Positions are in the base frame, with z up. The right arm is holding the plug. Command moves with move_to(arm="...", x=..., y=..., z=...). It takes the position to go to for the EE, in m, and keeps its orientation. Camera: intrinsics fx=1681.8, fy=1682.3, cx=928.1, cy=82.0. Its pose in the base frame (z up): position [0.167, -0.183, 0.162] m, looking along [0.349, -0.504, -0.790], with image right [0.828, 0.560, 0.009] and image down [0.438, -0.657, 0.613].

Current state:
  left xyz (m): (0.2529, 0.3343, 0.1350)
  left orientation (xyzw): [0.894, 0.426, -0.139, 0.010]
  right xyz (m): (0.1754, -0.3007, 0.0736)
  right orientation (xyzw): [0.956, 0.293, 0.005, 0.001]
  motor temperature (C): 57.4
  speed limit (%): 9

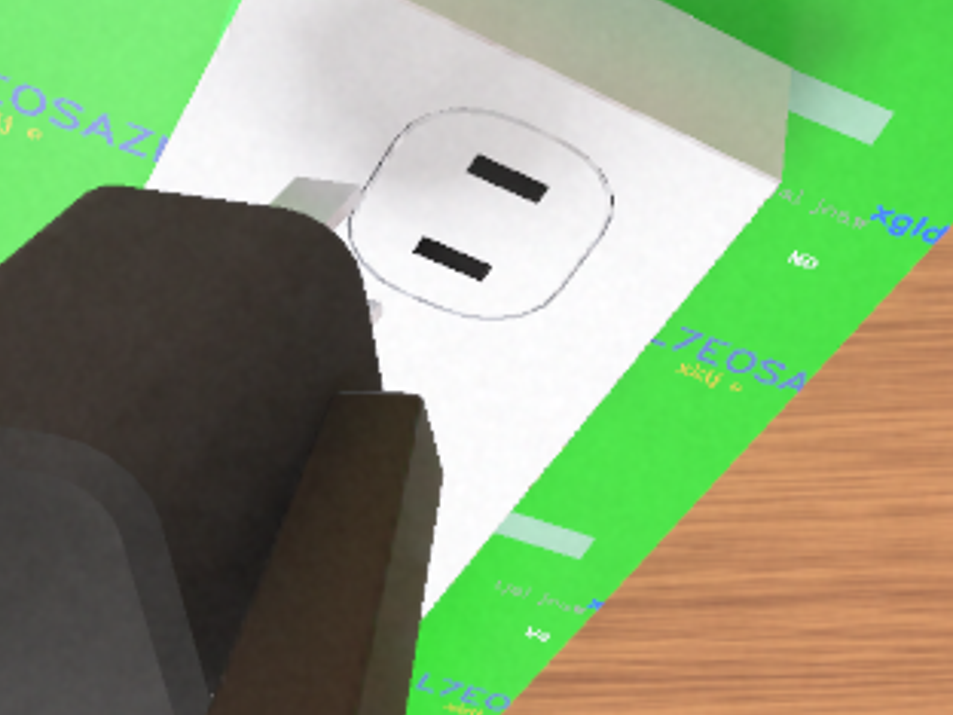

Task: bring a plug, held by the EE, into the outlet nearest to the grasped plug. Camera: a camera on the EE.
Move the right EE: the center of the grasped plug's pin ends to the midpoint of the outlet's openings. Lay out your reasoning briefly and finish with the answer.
Now at (0.1754, -0.3007, 0.0736)
Move by (0.0113, 0.0002, -0.0099)
x: 0.1754 + 0.0113 = 0.1867
y: -0.3007 + 0.0002 = -0.3005
z: 0.0736 - 0.0099 = 0.0637
Final answer: move_to(arm="right", x=0.1867, y=-0.3005, z=0.0637)
